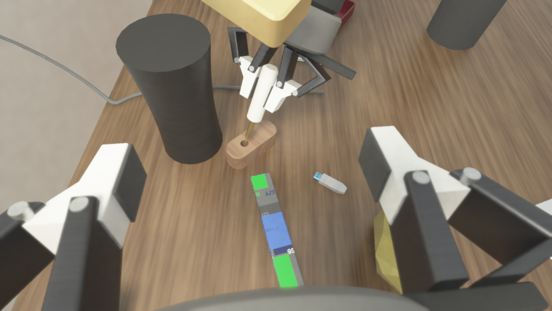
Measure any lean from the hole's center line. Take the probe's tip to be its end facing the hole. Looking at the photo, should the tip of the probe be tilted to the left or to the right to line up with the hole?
To the right.
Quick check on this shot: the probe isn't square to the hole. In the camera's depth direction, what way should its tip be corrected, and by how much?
Away from the camera, 14°
